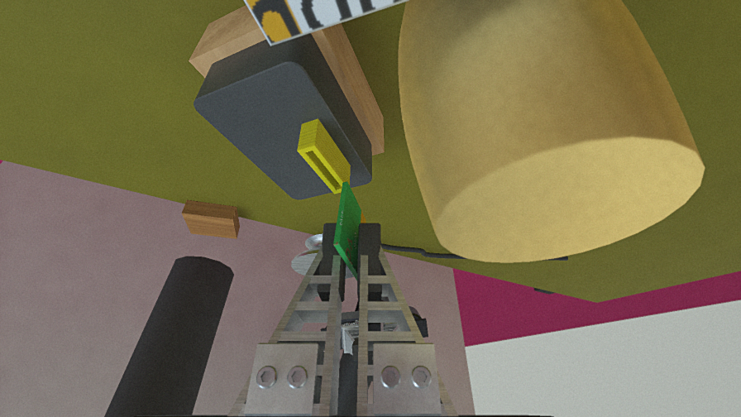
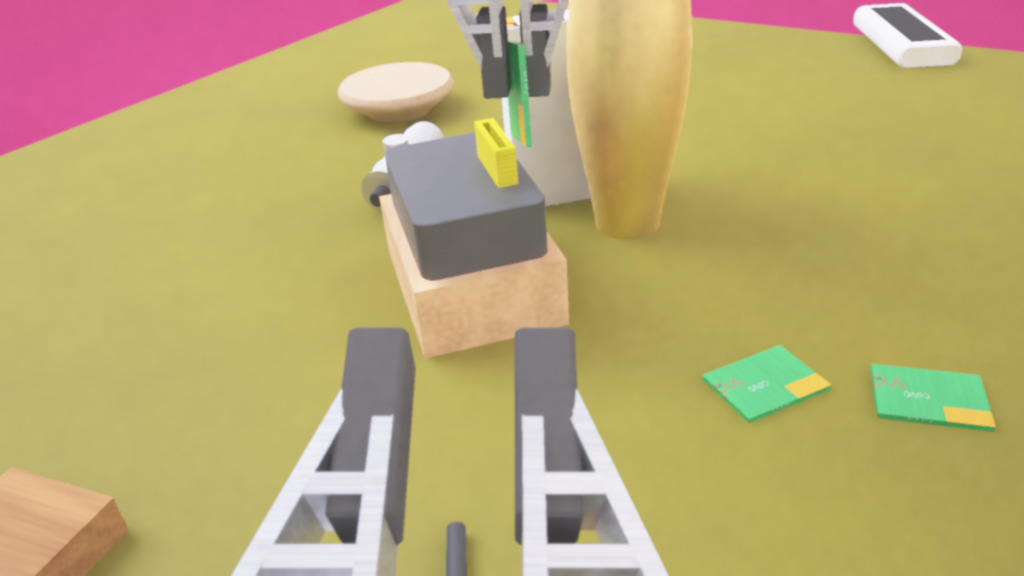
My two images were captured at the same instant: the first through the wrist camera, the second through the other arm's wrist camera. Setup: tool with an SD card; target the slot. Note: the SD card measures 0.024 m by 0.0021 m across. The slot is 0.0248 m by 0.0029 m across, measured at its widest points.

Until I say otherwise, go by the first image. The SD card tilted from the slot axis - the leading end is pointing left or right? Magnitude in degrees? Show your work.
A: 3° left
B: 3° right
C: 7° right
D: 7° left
Leading end at (355, 202)
30 mm back along its center line: (349, 260)
If it were straight, that would be at (353, 268)
The difference has a component of 4.8 px left
At about 2.71 px/mm, that's 4.8 / 2.71 = 1.8 mm
Its rear end leans asin(1.8 / 30) = 3° that way, so its leading end points right
=> B
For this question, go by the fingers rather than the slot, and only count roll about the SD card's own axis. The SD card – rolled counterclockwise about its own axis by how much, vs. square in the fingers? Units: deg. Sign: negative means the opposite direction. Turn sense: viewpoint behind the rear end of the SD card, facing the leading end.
18
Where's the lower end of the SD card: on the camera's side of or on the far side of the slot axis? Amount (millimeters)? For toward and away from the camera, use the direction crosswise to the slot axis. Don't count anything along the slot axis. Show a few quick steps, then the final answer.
The first image: leading end at (355, 202), slot at (325, 172)
The second image: leading end at (521, 140), slot at (494, 134)
Let g be the gap along the axis, d the offset away from the first image's camera, and s the offset to the right in the first image
s ≈ 12.8 mm
In the first image it looks 11.2 mm out along the axis: 0.78 g + 0.62 d - 0.04 s = 11.2
In the second image it looks -3.0 mm out along the axis: 0.92 g - 0.37 d - 0.1 s = -3.0
Solving: g = 3.8 mm, d = 14.1 mm
=> Far side, 14.1 mm
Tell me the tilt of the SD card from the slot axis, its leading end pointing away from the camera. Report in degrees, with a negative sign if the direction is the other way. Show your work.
If it were straight, the SD card would be seen about 57° from end-on
It's seen about 44° from end-on
Its rear end leans 57 - 44 = 13° towards the camera, so its leading end points away from the camera
=> 13
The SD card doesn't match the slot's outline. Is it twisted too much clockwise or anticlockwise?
clockwise
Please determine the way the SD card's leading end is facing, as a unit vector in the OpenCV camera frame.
[0.03, -0.71, 0.70]
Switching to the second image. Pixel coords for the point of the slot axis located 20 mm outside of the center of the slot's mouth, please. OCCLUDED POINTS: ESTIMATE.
(489, 79)
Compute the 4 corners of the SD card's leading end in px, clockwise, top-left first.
(510, 135), (516, 134), (532, 146), (525, 147)
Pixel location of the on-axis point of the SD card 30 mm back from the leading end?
(513, 48)
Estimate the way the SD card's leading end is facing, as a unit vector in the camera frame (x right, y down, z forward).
[0.08, 0.93, 0.35]
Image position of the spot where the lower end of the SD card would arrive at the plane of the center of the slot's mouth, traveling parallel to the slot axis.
(521, 151)
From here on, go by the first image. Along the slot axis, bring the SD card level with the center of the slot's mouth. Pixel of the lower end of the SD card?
(355, 194)
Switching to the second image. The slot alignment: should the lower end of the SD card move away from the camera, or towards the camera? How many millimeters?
Away, 16.8 mm
